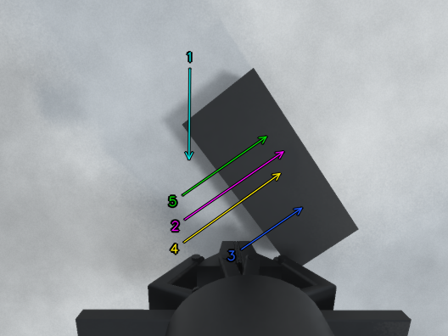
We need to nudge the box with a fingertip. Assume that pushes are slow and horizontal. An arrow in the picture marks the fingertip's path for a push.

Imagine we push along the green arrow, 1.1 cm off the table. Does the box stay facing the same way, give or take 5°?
No
